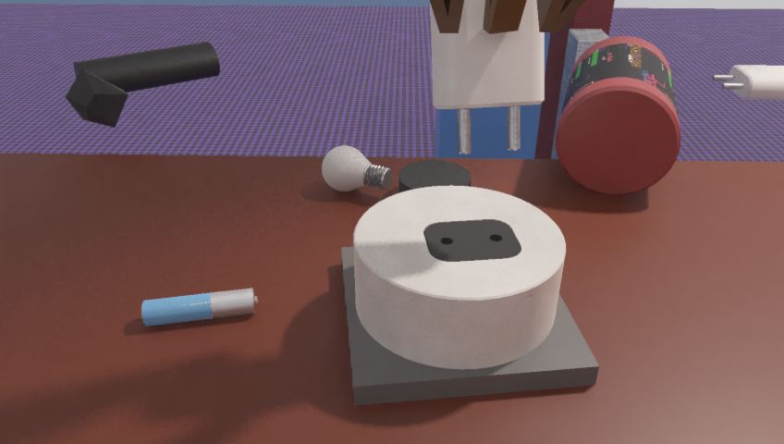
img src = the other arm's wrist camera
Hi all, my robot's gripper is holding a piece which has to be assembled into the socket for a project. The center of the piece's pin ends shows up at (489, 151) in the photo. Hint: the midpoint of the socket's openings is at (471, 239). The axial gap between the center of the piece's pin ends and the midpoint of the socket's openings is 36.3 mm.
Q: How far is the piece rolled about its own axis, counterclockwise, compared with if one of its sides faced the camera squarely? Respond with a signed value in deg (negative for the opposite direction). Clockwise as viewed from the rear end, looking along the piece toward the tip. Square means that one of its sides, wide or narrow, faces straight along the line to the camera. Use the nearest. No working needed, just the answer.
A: 26
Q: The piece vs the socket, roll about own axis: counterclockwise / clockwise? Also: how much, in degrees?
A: counterclockwise, 12°
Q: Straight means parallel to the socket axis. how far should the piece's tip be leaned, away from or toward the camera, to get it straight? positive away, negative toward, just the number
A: +19°
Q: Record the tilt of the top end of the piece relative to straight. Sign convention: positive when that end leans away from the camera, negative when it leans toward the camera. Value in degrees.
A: 19°
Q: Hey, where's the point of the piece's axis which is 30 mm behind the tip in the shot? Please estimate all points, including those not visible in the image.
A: (488, 63)
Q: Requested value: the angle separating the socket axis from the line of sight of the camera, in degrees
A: 58°
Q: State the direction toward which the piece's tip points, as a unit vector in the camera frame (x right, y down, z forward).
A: [0.04, 0.98, 0.20]
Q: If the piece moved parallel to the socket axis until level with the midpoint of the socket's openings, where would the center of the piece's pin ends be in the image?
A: (481, 239)
